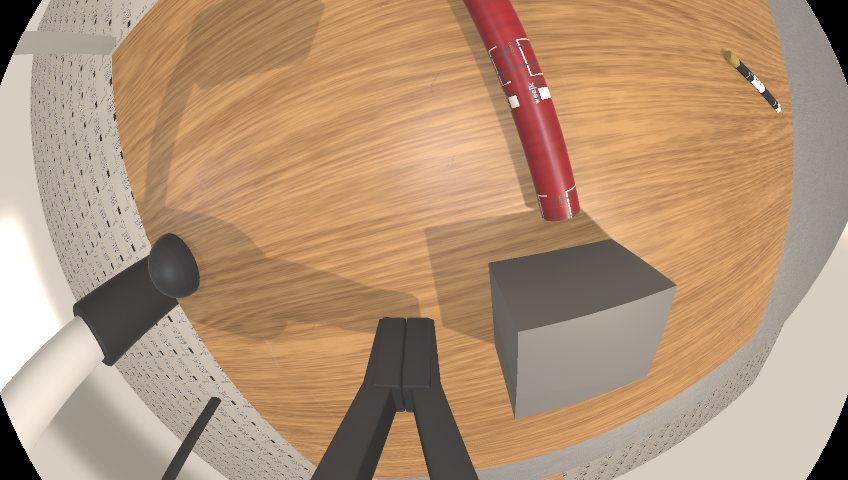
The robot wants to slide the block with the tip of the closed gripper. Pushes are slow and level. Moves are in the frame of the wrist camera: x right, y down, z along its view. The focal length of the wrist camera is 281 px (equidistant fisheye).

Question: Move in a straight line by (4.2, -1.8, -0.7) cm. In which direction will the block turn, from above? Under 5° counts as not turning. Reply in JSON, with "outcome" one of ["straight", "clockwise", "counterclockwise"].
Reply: {"outcome": "clockwise"}

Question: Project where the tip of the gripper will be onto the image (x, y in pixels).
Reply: (507, 297)

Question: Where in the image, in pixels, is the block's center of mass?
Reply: (574, 323)

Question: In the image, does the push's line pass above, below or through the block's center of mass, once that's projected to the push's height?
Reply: Above it
